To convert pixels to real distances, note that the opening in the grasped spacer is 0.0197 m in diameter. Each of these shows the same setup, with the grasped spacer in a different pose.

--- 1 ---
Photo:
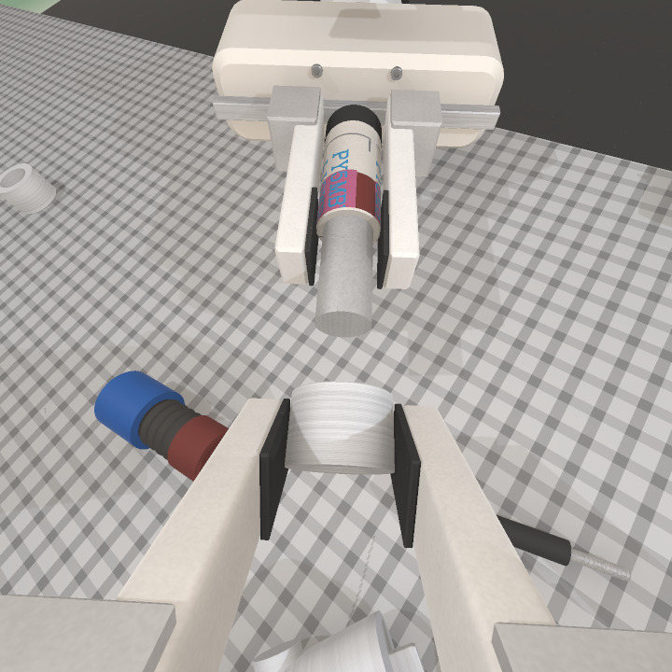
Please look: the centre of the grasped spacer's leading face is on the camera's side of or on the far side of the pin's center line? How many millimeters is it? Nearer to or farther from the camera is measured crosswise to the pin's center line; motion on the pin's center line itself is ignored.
camera's side, 2.6 mm

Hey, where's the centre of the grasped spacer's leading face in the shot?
[342, 396]

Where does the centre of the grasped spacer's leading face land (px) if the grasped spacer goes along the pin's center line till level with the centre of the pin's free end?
[346, 321]

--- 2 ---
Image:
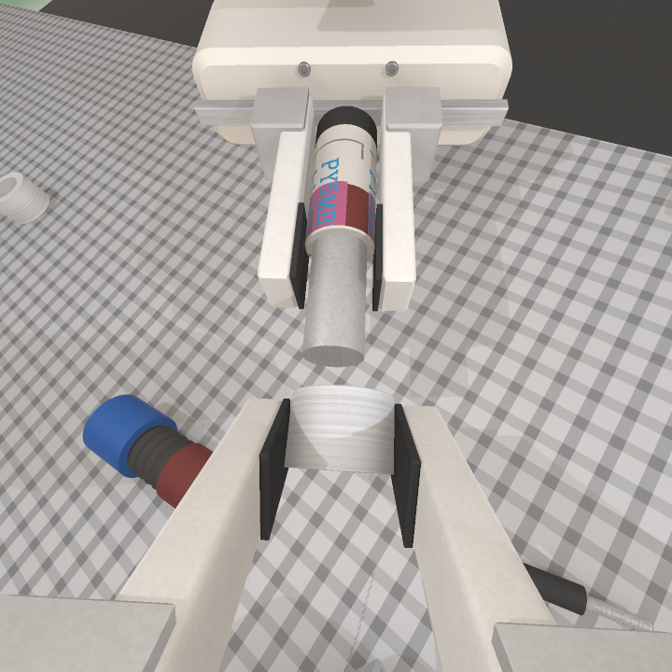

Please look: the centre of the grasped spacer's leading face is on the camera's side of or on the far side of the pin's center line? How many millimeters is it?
far side, 1.1 mm

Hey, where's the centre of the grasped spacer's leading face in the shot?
[343, 396]

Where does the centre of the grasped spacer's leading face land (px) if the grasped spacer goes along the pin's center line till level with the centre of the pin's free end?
[345, 359]

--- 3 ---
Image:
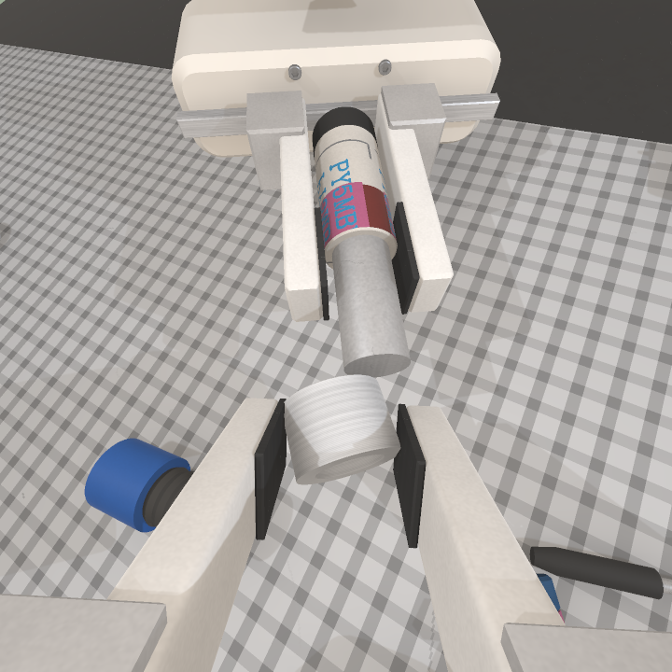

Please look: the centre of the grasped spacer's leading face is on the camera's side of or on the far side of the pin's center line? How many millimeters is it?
far side, 8.3 mm

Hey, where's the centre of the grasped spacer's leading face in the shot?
[330, 397]

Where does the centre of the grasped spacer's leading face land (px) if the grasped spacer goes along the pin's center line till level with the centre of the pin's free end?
[329, 381]

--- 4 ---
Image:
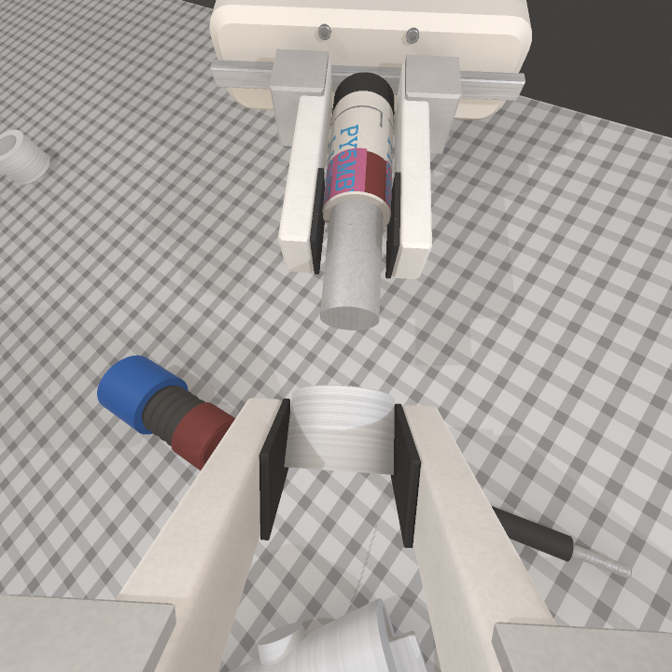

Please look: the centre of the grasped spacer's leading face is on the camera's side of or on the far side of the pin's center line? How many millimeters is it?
0.0 mm

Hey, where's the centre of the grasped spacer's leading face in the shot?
[343, 396]

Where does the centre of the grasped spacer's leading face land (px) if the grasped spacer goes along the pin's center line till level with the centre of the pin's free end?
[348, 319]

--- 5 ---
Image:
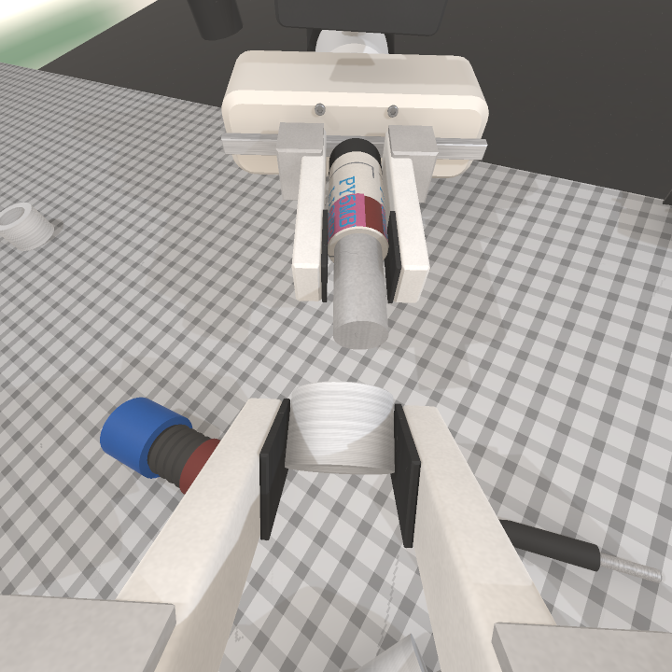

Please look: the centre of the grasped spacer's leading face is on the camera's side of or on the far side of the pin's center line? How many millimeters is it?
camera's side, 4.9 mm

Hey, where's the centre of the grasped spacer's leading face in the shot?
[342, 396]

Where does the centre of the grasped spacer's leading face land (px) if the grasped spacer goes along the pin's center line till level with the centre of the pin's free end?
[342, 329]
